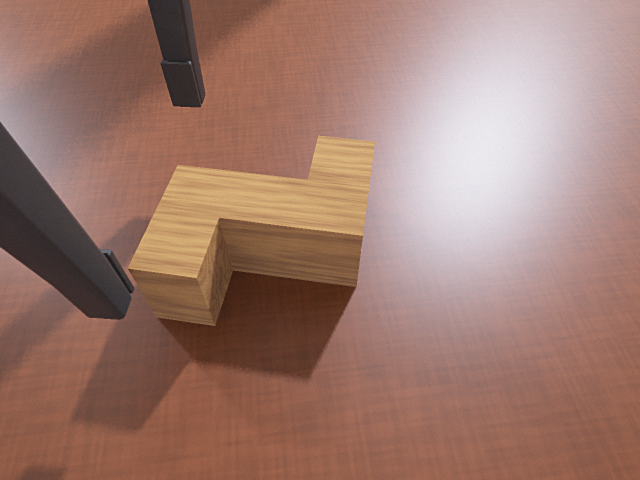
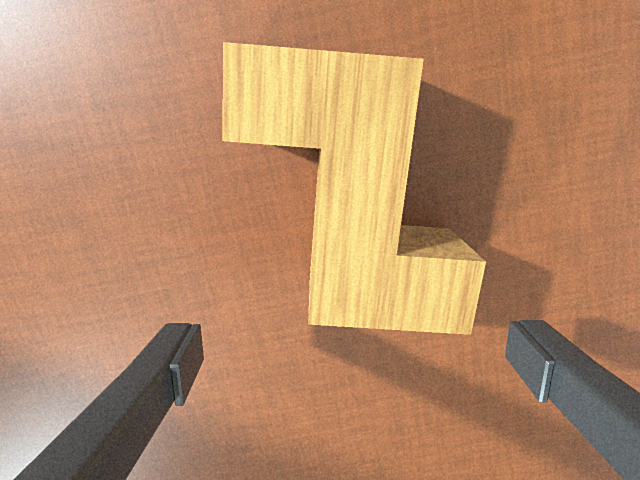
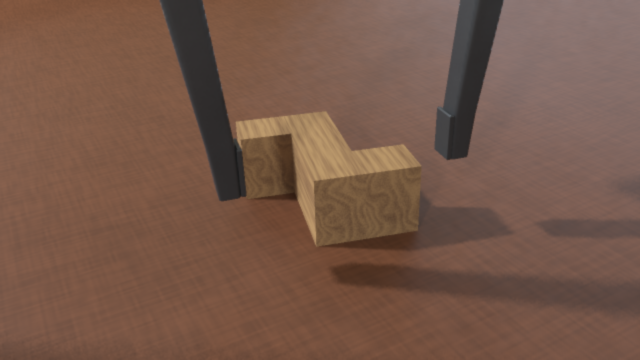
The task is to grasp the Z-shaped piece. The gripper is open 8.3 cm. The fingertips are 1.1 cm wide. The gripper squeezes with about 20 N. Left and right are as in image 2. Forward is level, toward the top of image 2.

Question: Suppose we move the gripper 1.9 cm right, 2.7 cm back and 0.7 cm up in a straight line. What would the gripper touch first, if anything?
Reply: Nothing
